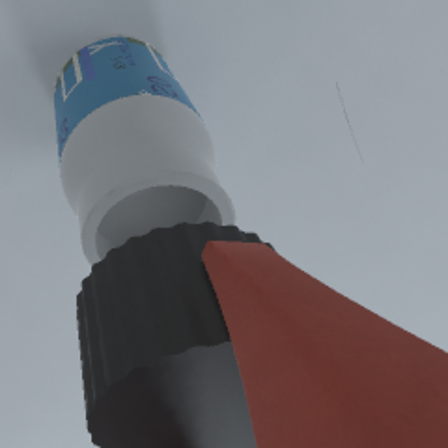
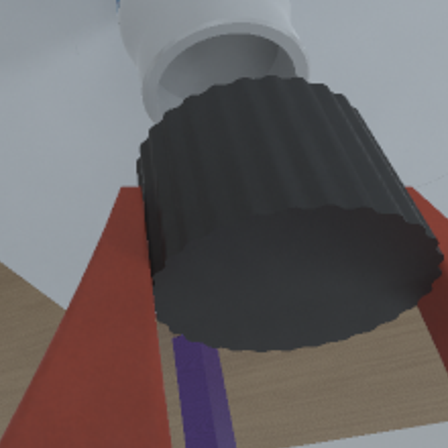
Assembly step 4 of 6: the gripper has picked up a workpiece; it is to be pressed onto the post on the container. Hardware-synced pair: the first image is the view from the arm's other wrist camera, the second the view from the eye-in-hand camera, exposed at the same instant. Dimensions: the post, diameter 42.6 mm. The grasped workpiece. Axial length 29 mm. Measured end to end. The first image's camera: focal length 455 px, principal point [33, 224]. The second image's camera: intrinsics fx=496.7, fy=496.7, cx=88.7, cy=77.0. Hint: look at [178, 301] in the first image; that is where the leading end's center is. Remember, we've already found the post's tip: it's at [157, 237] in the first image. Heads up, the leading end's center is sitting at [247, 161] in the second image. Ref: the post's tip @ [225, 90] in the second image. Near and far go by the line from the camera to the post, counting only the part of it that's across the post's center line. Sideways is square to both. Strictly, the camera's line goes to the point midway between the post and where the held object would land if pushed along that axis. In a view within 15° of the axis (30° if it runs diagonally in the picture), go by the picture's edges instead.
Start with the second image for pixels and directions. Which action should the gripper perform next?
It's lined up and straight, so slide it straight on.
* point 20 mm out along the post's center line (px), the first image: [174, 290]
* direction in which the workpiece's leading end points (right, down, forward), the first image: [0.00, -0.63, 0.78]
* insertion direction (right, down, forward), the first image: [0.00, -0.63, 0.78]
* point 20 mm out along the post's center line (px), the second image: [244, 148]
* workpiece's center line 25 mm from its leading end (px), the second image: [281, 267]
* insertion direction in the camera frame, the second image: [0.00, -0.63, 0.78]
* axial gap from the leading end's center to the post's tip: 24 mm
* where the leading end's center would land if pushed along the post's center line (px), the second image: [224, 90]
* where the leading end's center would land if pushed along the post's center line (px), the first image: [157, 236]
